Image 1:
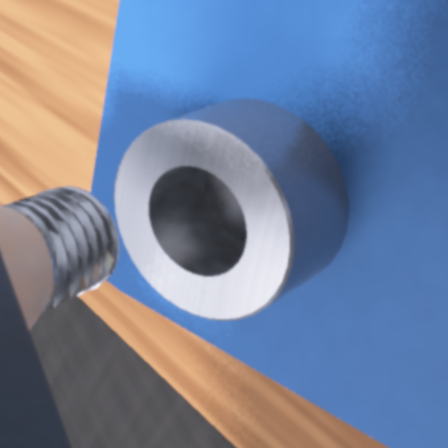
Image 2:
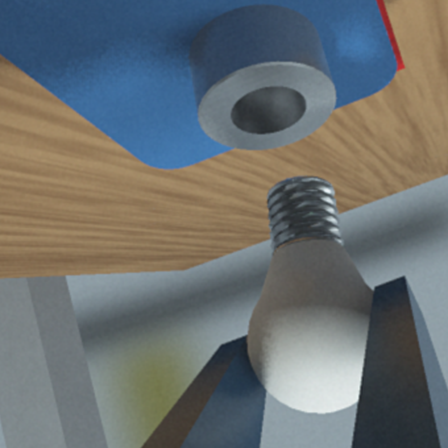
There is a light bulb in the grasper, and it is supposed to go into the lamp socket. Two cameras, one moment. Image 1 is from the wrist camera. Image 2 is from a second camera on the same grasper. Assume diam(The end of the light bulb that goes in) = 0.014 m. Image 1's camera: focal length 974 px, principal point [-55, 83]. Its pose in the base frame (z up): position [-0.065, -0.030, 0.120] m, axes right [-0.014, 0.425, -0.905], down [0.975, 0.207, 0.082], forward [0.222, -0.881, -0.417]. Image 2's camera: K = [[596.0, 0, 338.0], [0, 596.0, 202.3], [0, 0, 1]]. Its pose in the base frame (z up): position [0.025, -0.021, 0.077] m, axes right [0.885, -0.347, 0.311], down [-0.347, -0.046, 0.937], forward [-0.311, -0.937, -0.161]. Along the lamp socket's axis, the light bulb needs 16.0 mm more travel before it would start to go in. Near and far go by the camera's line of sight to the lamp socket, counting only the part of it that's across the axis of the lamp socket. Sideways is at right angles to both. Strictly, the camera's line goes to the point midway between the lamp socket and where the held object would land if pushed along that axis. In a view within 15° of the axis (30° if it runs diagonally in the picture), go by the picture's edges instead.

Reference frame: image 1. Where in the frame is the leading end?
[77, 236]

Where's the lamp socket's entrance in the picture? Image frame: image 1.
[195, 221]

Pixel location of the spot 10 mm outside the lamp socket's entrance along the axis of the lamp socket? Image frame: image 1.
[151, 243]

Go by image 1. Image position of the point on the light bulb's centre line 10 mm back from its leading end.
[28, 255]

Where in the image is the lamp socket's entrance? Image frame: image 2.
[269, 111]

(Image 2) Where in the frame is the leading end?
[300, 192]

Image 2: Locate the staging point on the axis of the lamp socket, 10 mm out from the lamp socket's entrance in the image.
[278, 152]

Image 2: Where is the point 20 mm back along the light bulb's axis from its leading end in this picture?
[312, 285]

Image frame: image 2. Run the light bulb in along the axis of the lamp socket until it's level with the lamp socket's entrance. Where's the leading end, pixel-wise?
[284, 128]

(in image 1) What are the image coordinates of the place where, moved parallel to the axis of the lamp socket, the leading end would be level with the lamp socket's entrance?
[151, 203]

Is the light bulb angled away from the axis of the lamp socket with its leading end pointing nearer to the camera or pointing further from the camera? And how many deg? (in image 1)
further, 5.3 degrees

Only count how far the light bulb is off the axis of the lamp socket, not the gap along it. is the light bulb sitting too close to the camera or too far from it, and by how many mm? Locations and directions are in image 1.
too far from the camera, 5.5 mm

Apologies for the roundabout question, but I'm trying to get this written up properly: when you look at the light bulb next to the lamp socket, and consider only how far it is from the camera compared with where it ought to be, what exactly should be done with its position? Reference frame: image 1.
Move it closer to the camera

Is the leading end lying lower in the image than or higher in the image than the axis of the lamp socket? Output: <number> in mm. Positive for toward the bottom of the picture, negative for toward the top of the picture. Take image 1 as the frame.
-4.7
